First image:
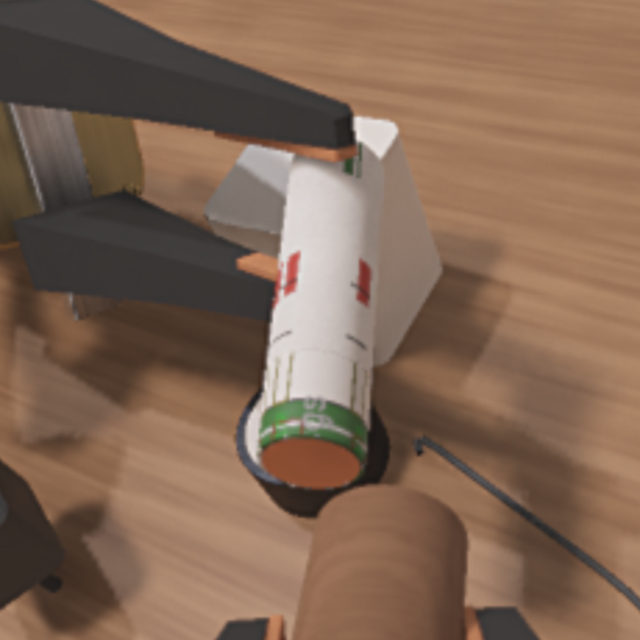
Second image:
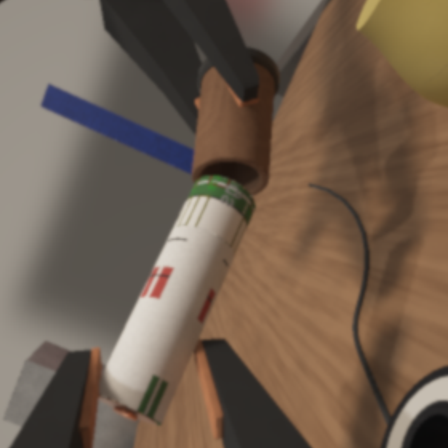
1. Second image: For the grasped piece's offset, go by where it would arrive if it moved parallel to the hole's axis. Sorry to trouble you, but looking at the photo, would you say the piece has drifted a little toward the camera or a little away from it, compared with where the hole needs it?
toward
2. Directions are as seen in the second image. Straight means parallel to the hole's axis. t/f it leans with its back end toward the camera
true
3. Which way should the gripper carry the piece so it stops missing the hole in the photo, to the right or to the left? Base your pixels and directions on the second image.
It should carry it to the right.
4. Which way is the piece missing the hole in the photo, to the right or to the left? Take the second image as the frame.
It's missing it to the left.
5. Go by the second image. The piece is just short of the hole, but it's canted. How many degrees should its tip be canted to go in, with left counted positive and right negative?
+17°
